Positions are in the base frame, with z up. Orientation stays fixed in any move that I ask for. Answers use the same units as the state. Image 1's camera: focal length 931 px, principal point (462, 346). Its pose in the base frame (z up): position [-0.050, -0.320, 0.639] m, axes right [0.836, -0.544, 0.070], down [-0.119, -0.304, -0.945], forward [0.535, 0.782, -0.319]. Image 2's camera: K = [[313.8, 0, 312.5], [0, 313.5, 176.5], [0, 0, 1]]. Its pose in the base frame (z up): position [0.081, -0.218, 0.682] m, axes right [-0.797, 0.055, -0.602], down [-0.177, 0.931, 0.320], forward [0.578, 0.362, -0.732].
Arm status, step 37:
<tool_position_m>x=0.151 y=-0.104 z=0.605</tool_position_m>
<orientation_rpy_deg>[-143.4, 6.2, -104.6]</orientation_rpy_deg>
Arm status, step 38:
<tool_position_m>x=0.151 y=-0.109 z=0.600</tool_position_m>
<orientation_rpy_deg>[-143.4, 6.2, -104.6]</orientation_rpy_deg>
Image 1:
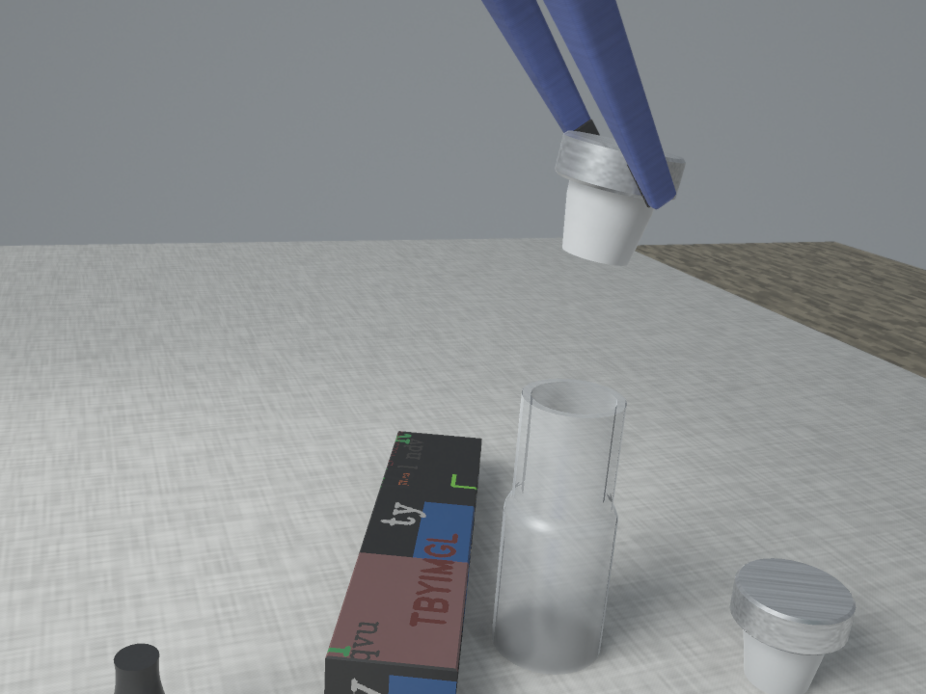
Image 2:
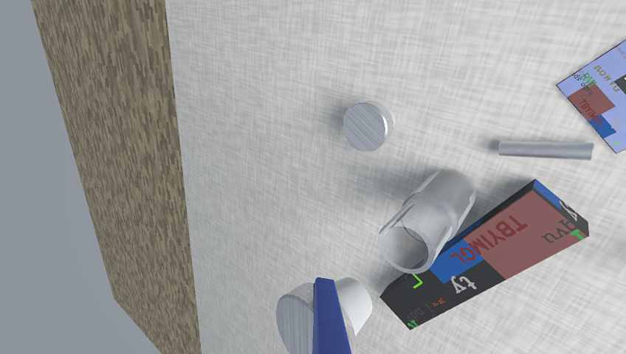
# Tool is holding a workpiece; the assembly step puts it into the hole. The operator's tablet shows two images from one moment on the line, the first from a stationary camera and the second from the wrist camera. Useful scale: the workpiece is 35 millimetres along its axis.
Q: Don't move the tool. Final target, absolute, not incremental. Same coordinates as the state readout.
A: x=0.151 y=-0.109 z=0.600
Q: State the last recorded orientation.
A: [-143.4, 6.2, -104.6]
